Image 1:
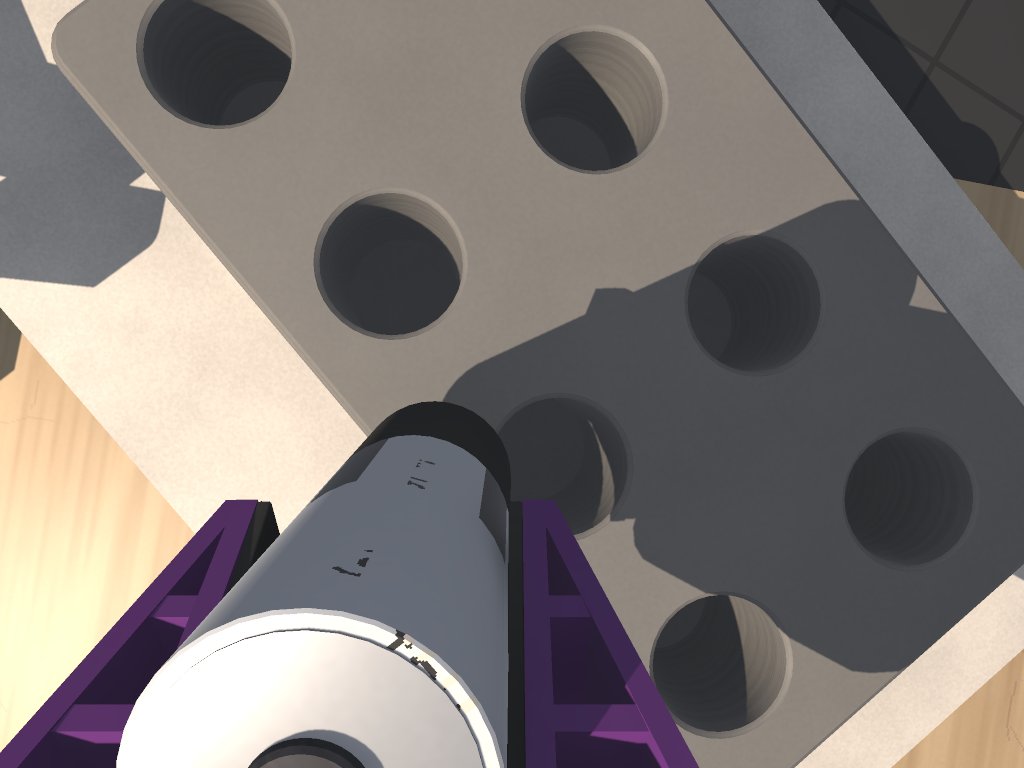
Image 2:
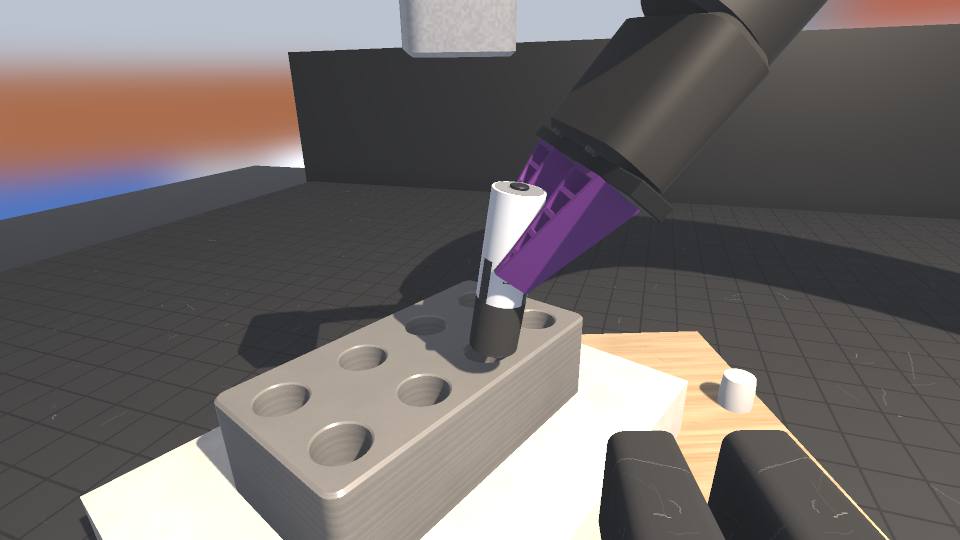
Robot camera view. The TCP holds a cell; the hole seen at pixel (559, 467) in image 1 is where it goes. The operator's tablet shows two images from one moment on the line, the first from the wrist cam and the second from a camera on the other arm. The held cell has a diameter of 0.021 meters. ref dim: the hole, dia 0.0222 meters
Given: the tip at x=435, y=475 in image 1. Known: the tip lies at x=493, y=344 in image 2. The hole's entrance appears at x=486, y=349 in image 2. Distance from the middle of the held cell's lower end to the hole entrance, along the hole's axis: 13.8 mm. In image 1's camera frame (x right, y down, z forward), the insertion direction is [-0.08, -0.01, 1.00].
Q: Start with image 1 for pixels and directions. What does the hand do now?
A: Swing the cell's rear end 5° to the right and 8° toward the top of the picture, pivoting on its tip. Shift the cell 19.3 mm to the right and 0.6 mm toward the bottom of the picture. Then push it straight in.
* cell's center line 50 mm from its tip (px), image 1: x=373, y=633
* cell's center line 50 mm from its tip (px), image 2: x=511, y=237
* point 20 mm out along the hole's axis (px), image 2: x=485, y=312
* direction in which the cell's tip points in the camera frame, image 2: [-0.13, 0.90, 0.41]
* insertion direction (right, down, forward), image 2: [0.02, 0.93, 0.36]
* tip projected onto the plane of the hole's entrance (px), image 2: x=493, y=371
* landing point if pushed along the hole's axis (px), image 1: x=436, y=465
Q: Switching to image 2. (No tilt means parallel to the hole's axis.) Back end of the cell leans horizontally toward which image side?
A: Right
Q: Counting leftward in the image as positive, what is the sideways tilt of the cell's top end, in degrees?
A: -8°
